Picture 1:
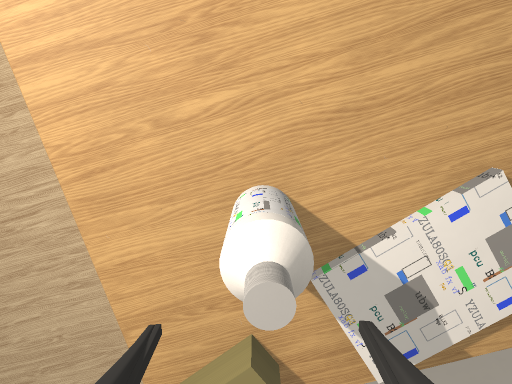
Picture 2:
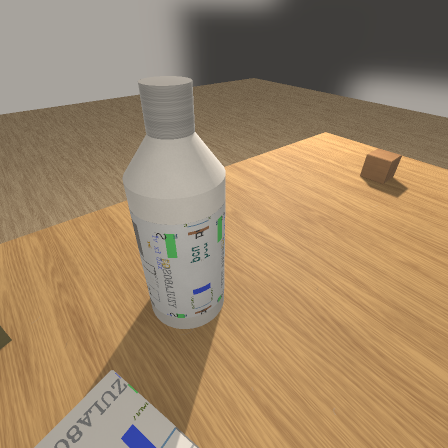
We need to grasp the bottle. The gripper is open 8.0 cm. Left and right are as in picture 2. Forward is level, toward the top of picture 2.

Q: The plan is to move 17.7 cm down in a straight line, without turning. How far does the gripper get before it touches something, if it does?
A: About 11.8 cm
